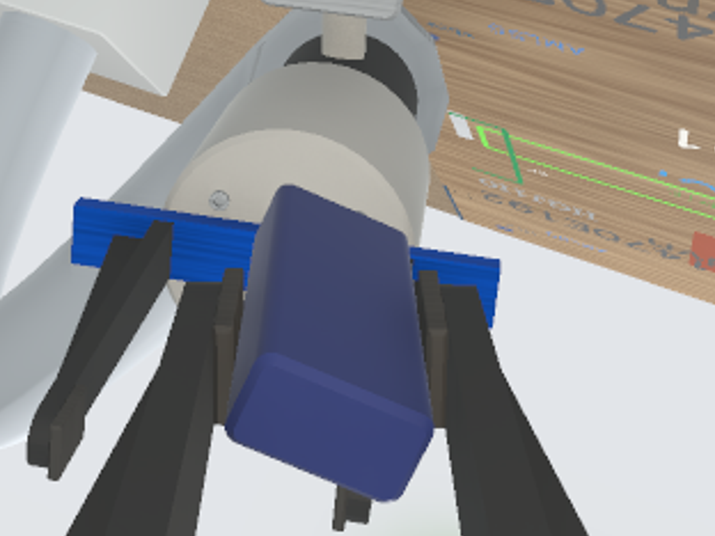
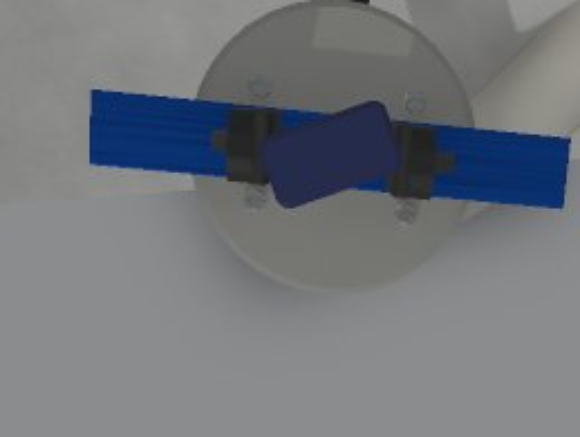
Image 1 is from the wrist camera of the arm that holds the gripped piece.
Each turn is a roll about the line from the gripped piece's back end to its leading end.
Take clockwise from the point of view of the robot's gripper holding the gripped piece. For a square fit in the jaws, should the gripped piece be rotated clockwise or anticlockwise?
Anticlockwise
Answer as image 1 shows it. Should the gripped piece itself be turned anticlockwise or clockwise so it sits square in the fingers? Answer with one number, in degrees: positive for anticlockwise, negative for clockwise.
24
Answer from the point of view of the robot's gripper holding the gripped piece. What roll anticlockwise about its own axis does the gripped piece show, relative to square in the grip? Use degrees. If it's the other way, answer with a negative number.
-24
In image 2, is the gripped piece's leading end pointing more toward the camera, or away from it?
Toward
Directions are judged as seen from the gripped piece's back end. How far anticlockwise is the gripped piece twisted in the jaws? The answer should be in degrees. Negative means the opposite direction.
-24
